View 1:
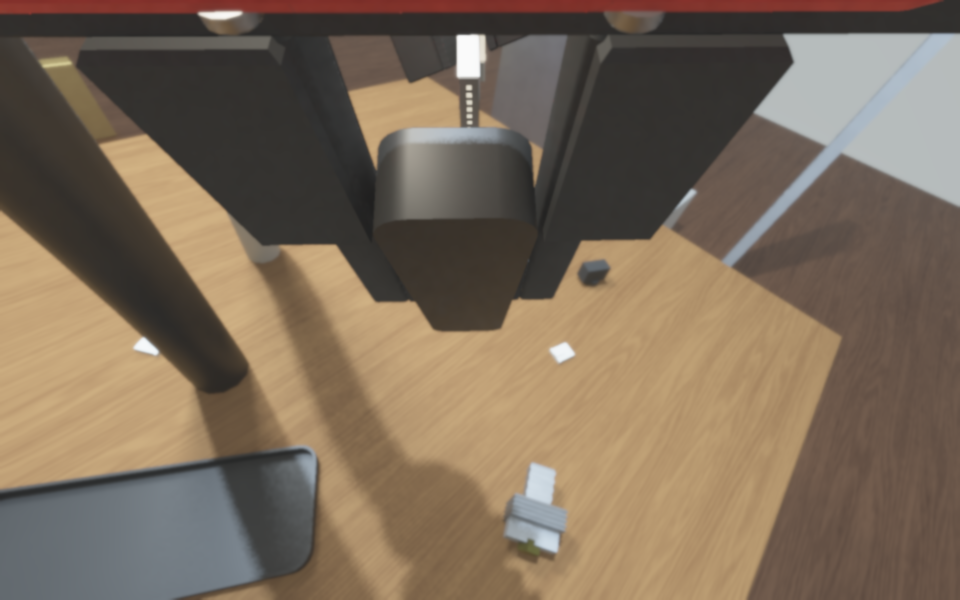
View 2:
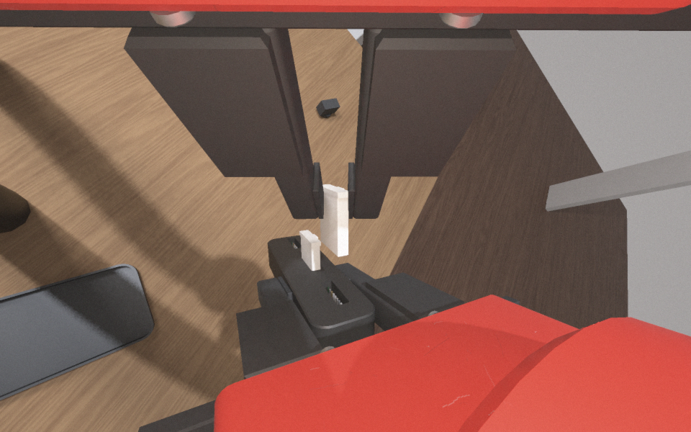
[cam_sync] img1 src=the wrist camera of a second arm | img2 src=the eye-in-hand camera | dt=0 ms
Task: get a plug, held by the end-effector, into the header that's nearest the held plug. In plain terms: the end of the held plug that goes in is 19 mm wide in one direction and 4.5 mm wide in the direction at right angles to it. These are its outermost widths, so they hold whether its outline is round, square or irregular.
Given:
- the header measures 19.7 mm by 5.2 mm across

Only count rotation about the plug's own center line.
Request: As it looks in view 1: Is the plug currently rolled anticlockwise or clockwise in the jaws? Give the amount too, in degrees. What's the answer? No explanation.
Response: 25° clockwise
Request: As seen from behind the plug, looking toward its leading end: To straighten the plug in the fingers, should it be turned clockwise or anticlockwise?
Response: Clockwise
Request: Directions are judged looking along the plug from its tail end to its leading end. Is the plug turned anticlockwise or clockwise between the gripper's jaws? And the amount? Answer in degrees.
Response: 25° anticlockwise
